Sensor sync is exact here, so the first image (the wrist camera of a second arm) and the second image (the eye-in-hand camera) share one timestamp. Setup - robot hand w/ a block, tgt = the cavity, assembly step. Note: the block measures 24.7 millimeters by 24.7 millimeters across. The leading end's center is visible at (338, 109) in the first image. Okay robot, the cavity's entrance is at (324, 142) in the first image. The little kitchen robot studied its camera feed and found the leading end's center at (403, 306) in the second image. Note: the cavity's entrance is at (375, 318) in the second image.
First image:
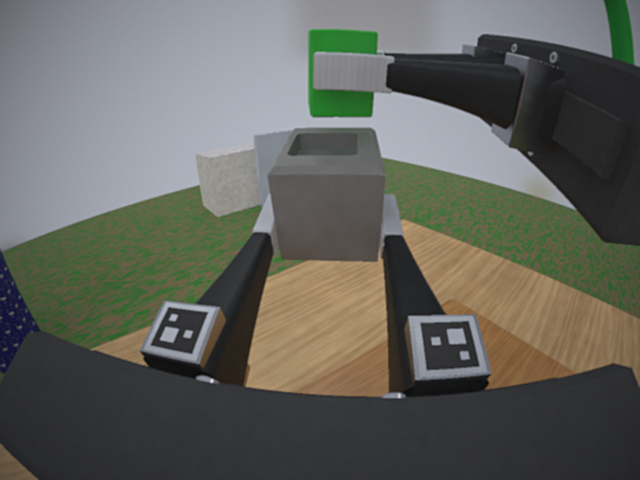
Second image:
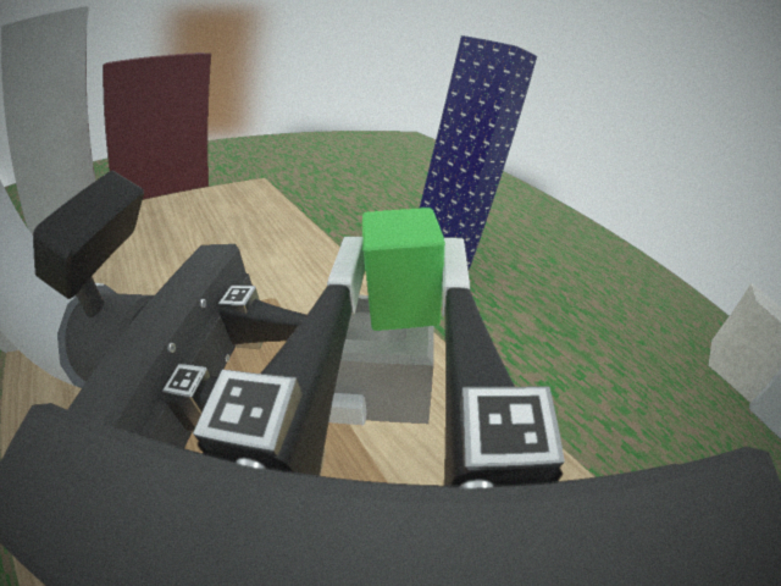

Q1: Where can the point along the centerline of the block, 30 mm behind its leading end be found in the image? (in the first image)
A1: (340, 40)

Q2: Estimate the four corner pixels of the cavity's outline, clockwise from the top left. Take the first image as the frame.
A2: (297, 133), (356, 132), (357, 155), (285, 156)

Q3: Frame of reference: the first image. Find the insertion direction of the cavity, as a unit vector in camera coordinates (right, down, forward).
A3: [0.04, 0.78, 0.62]

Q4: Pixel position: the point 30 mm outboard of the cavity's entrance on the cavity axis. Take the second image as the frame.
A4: (371, 255)

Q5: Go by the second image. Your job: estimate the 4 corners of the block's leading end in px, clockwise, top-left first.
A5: (371, 289), (428, 285), (438, 325), (373, 331)

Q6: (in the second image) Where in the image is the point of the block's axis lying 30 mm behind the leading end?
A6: (401, 237)

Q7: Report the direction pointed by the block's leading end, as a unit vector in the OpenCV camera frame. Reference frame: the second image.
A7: [0.03, 0.78, 0.63]

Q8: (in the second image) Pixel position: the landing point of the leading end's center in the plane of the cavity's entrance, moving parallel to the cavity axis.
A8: (403, 328)

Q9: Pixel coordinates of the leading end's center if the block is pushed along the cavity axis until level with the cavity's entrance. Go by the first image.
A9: (338, 133)

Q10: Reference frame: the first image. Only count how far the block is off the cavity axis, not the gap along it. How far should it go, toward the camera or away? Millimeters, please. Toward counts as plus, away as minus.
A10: +11.3 mm

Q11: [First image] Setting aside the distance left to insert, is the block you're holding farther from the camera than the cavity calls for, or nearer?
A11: Farther

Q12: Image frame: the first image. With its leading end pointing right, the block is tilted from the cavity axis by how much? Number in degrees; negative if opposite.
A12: -3

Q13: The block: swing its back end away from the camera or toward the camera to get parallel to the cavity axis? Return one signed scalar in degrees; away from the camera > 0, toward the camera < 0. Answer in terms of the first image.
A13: +1

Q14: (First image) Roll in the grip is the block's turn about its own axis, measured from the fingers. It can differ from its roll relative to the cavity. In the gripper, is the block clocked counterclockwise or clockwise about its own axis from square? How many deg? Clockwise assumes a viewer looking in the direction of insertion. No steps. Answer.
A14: counterclockwise, 10 degrees

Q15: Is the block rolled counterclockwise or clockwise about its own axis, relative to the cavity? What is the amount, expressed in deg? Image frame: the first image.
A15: counterclockwise, 10 degrees
